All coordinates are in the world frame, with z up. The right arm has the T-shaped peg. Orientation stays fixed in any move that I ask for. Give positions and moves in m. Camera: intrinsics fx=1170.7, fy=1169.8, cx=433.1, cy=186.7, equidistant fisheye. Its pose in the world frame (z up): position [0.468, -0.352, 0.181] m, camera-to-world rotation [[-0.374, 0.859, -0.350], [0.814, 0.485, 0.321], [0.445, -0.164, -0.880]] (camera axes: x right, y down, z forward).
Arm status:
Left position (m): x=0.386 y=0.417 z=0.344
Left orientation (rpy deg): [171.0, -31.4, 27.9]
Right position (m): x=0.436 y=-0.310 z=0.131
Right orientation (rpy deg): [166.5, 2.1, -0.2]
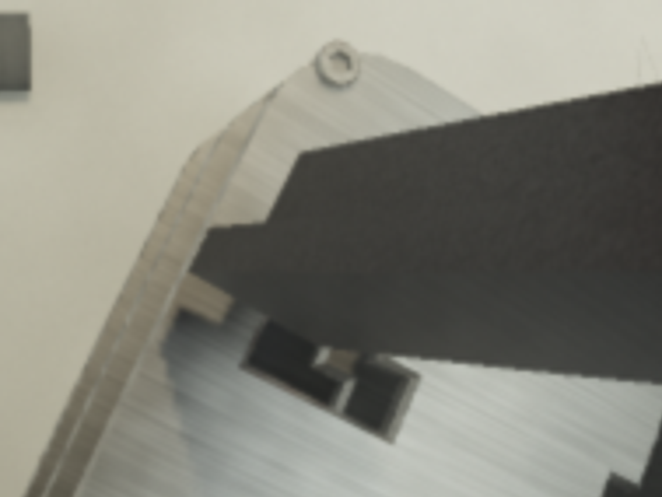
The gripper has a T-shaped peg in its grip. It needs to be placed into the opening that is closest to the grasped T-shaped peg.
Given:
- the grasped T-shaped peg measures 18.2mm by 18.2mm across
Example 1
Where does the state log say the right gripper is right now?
x=0.436 y=-0.310 z=0.131

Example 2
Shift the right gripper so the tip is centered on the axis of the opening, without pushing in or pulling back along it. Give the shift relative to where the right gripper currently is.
x=0.002 y=0.016 z=0.000

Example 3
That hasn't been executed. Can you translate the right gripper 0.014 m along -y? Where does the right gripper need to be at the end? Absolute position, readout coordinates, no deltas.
x=0.436 y=-0.324 z=0.131
